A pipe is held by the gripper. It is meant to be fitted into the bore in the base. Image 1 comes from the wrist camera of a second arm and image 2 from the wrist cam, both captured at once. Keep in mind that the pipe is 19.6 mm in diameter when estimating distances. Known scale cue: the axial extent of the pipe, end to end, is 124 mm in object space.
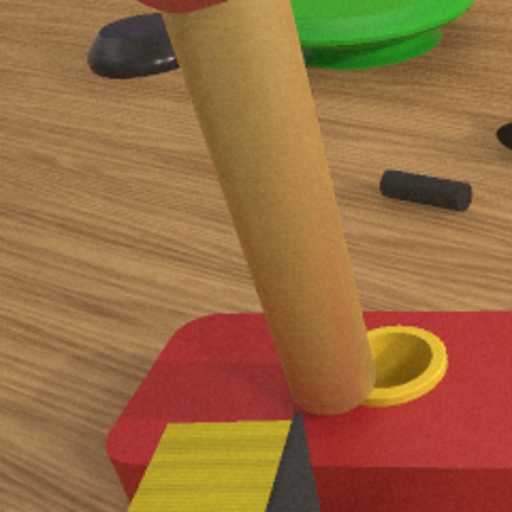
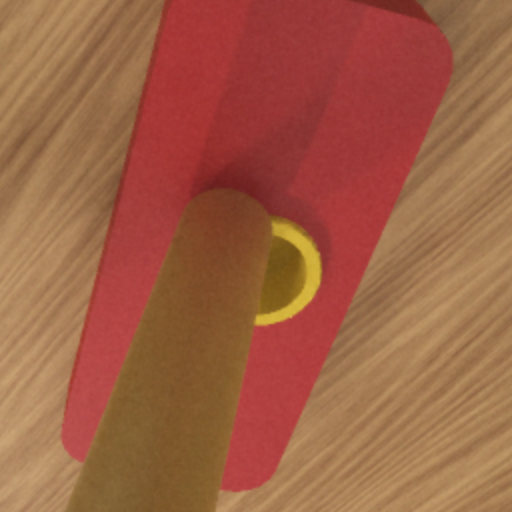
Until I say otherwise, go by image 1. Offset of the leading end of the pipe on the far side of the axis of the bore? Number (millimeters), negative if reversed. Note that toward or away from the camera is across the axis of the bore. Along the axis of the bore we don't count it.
-6.1
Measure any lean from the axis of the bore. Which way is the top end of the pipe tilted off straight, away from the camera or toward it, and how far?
Toward the camera, 11 degrees
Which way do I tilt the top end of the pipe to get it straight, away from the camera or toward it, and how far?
Away from the camera, 11 degrees
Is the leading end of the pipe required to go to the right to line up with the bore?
Yes
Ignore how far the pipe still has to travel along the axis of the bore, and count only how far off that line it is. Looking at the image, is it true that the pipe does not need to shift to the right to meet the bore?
No
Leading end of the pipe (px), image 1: x=333, y=381
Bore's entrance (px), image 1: x=388, y=359
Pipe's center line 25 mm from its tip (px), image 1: x=312, y=305
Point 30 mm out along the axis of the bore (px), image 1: x=367, y=253
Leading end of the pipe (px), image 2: x=226, y=230
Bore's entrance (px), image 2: x=258, y=275
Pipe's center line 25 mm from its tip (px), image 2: x=205, y=299
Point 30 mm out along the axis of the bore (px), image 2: x=270, y=364
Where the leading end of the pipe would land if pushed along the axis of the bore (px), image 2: x=225, y=225
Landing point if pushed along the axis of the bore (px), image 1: x=335, y=387
